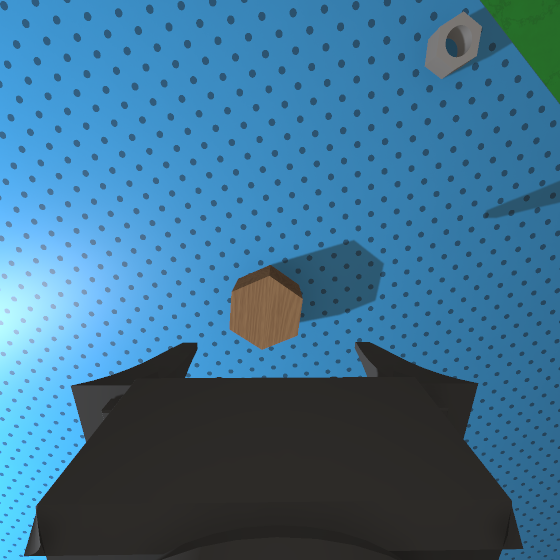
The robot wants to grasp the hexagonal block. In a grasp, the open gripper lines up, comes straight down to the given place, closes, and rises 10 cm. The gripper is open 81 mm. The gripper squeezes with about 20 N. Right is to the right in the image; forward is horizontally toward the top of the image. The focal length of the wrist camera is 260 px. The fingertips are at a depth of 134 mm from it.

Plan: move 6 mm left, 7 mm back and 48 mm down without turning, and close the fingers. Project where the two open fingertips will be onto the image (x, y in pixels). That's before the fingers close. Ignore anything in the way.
(209, 317) and (325, 317)

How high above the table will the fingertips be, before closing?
43 mm

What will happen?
The fingers miss it, and close on air.

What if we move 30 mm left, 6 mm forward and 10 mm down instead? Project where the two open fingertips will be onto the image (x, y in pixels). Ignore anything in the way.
(145, 326) and (295, 326)

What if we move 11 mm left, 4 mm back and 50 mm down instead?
(202, 313) and (318, 313)
